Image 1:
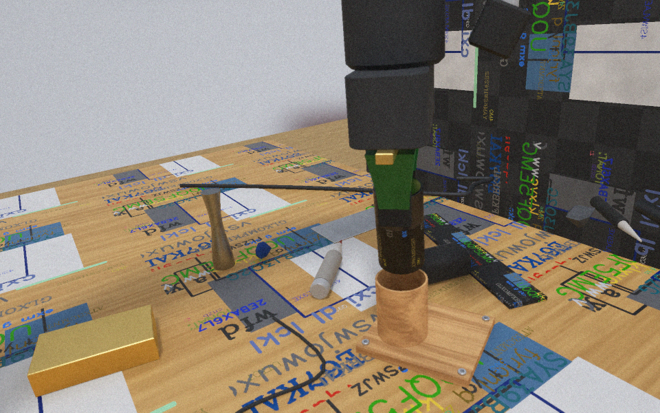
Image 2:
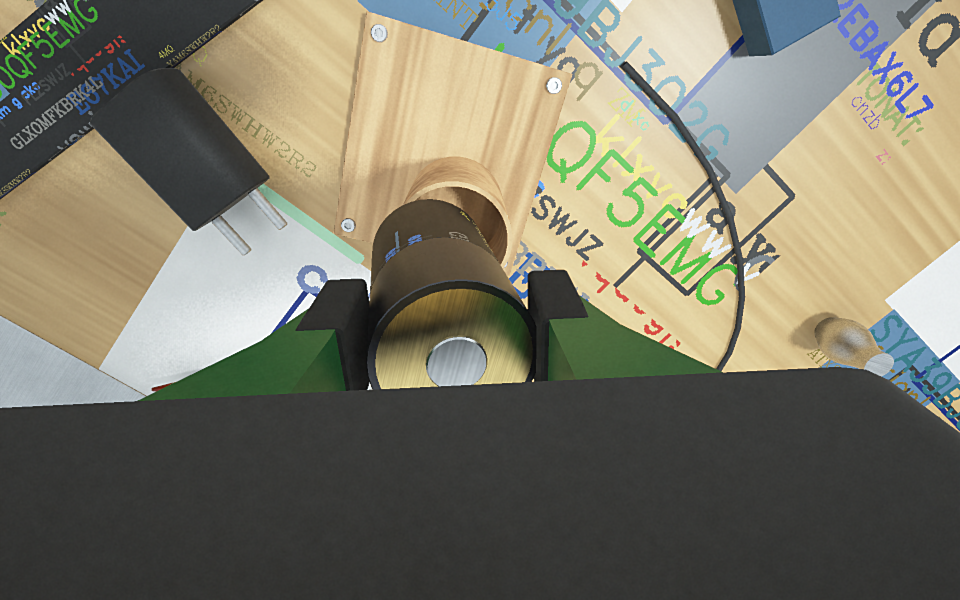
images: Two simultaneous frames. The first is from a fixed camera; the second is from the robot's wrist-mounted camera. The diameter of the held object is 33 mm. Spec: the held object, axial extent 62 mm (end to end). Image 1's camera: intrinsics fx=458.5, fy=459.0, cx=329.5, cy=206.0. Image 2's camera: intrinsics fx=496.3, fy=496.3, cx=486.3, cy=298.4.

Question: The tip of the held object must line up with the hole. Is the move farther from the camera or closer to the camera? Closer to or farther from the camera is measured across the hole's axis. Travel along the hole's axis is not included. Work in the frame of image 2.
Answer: closer
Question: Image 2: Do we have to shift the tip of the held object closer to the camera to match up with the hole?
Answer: yes
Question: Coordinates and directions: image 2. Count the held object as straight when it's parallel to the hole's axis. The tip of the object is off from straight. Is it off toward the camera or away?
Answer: away
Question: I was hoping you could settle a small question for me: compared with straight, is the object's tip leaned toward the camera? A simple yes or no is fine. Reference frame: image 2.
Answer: No
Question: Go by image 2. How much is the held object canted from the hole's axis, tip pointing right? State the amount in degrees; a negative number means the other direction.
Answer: -8
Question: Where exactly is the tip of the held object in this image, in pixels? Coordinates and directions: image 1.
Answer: (401, 260)
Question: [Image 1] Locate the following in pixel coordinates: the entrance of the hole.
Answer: (401, 277)
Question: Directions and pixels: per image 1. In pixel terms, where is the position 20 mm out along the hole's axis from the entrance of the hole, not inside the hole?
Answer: (400, 253)
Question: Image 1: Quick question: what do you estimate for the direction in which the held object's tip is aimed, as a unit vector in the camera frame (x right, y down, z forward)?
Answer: [0.12, 0.86, 0.50]
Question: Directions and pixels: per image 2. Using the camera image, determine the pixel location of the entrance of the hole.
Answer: (453, 240)
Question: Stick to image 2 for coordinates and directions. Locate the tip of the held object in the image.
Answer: (429, 253)
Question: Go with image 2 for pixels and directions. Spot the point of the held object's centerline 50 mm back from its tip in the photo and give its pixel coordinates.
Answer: (449, 333)
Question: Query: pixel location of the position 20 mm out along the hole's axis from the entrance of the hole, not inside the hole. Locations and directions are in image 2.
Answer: (451, 263)
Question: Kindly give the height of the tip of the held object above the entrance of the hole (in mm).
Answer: 10.4 mm
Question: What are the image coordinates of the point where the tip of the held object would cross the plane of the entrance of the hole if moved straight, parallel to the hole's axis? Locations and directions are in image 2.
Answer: (431, 242)
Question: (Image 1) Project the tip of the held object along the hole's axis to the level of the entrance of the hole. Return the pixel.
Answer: (401, 272)
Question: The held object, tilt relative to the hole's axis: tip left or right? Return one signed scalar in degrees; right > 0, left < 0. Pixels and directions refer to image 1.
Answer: 1
